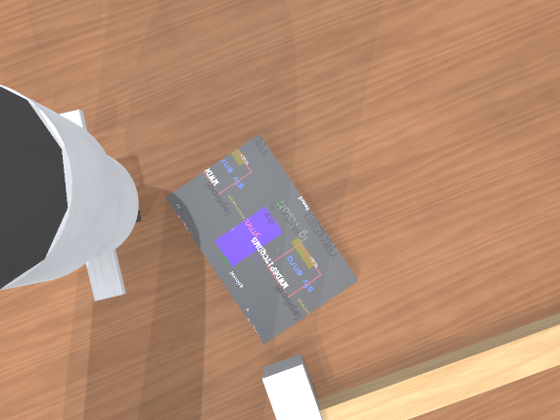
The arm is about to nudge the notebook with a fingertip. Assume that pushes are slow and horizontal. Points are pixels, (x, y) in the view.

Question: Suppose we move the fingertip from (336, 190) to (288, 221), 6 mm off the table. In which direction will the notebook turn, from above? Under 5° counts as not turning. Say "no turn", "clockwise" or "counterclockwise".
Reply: no turn
